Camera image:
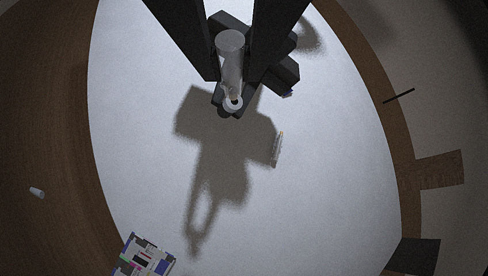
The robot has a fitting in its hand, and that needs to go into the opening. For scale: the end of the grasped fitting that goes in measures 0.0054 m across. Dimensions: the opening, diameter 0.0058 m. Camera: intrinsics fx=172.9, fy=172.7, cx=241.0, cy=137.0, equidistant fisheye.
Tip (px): [233, 96]
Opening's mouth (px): [234, 101]
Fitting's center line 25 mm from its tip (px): [232, 77]
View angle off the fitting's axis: 22°
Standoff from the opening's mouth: 17 mm
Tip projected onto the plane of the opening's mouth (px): [224, 105]

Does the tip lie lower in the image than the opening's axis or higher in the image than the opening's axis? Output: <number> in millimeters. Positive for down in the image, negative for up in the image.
+4

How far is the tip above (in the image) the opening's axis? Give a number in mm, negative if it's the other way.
-4

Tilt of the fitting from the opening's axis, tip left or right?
Right

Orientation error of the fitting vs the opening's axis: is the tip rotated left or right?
Right

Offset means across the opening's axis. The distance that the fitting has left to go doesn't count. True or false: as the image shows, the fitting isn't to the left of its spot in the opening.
False

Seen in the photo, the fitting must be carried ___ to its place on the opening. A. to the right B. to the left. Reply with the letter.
A
